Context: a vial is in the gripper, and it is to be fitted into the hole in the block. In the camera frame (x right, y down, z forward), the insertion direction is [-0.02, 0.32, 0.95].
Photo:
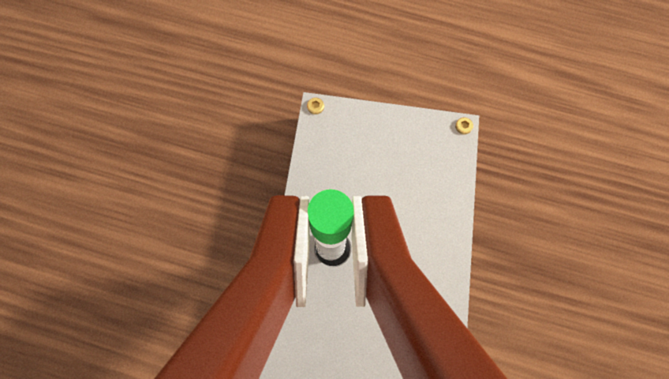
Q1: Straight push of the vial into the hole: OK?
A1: Yes. It's lined up and straight, so slide it straight in.
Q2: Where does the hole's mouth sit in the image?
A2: [332, 248]
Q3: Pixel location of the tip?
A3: [330, 246]
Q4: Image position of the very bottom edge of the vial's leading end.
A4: [330, 259]
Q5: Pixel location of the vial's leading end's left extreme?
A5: [317, 246]
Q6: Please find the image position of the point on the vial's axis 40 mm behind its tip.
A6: [330, 216]
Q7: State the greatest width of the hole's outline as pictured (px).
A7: 35 px
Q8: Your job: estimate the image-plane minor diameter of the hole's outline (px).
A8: 35 px
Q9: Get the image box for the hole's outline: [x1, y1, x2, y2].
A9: [315, 231, 350, 266]
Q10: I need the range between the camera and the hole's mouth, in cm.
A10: 17.3 cm
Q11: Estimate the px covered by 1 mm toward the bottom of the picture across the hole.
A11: 2.9
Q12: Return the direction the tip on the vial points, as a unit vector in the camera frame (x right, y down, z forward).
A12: [-0.02, 0.31, 0.95]
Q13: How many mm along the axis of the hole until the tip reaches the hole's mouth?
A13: Unclear when looking along the axis: roughly 0 to 15 mm. A side view would settle it.
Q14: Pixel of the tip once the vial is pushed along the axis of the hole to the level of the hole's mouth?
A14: [330, 246]
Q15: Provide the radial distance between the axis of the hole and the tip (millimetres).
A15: 1 mm
